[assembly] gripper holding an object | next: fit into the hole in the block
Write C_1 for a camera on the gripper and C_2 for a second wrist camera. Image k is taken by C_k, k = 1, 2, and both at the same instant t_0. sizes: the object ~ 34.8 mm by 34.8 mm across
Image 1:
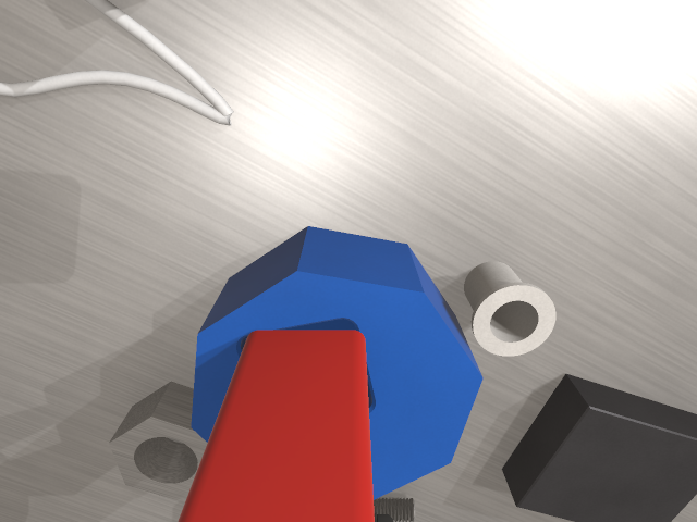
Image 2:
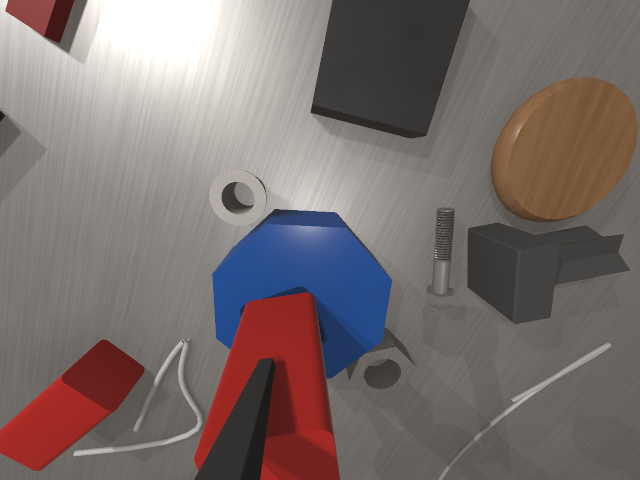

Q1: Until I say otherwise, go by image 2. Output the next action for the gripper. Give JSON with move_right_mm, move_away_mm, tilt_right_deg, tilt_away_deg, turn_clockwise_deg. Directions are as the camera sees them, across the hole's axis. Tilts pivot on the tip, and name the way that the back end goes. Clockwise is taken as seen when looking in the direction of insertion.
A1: {"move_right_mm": 0.0, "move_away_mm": 0.0, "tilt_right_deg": -1, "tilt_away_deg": 0, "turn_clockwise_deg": -11}
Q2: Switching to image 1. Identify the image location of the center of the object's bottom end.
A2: (308, 378)
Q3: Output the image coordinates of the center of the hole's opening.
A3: (308, 376)
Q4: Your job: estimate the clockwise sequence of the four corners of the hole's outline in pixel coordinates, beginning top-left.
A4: (236, 339), (353, 318), (374, 411), (268, 429)
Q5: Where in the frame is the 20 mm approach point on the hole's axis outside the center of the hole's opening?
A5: (302, 425)
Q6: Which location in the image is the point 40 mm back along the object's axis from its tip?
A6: (291, 495)
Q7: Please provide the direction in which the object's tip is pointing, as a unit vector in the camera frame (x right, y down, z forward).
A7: [0.00, -0.40, 0.91]
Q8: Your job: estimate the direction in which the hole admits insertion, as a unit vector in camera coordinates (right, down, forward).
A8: [-0.01, -0.39, 0.92]
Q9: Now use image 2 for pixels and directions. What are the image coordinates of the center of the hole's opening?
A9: (284, 325)
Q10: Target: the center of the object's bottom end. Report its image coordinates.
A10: (284, 326)
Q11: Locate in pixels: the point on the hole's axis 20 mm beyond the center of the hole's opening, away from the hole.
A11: (282, 352)
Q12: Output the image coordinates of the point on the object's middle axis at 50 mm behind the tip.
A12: (278, 416)
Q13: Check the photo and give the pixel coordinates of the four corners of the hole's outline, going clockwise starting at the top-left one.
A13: (238, 308), (305, 286), (327, 341), (265, 361)
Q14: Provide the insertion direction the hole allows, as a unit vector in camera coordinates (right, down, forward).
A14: [-0.06, -0.31, 0.95]
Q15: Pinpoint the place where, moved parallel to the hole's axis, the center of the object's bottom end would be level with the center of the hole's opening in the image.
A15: (284, 325)
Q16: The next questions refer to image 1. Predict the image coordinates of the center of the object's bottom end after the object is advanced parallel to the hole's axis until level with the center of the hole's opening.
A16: (308, 376)
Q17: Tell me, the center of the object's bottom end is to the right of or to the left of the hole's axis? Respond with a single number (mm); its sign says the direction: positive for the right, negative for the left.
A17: 0.0
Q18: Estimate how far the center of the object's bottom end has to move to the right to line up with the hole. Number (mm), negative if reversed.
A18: 0.0
